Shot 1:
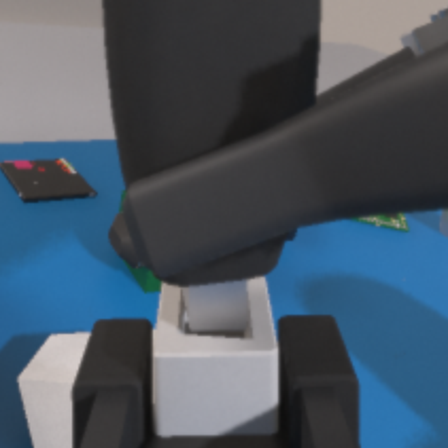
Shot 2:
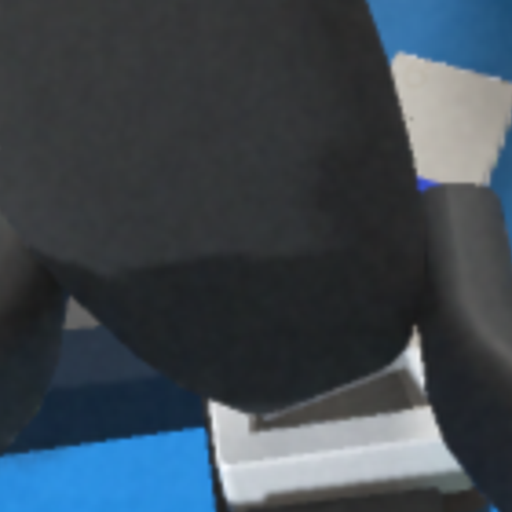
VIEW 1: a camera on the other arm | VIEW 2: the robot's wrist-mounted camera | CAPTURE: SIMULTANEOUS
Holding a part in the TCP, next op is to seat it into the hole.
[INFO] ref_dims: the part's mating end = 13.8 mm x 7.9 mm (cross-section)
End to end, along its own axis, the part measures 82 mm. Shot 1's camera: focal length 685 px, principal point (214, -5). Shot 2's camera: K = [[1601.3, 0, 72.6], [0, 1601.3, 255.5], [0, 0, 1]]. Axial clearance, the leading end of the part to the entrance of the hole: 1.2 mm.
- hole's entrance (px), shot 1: (214, 308)
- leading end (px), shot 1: (211, 303)
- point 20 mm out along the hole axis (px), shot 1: (212, 177)
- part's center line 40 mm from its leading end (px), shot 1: (206, 46)
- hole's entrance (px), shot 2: (334, 369)
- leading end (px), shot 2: (324, 359)
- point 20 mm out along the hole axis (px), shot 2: (321, 249)
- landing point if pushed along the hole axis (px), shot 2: (325, 366)
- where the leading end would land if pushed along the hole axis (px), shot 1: (211, 311)
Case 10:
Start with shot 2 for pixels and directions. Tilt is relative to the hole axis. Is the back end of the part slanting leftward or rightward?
It slants leftward.
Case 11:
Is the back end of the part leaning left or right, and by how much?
Left, 11°
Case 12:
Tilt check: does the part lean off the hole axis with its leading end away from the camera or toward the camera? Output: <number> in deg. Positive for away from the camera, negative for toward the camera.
0
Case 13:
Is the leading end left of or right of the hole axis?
left
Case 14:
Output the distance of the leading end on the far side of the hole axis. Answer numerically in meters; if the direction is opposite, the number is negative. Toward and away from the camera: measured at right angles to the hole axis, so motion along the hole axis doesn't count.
0.0005
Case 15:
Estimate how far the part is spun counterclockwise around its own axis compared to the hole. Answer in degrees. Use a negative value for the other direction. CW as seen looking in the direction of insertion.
9
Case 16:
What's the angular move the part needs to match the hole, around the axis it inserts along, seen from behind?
9 degrees clockwise
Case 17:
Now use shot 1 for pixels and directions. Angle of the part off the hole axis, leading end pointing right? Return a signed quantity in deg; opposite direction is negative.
0
